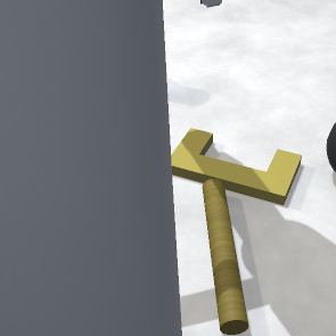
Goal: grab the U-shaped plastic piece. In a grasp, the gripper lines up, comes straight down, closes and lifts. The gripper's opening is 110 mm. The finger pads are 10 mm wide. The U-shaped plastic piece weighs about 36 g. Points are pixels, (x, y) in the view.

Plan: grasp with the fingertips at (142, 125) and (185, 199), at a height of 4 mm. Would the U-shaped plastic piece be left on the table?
Yes.
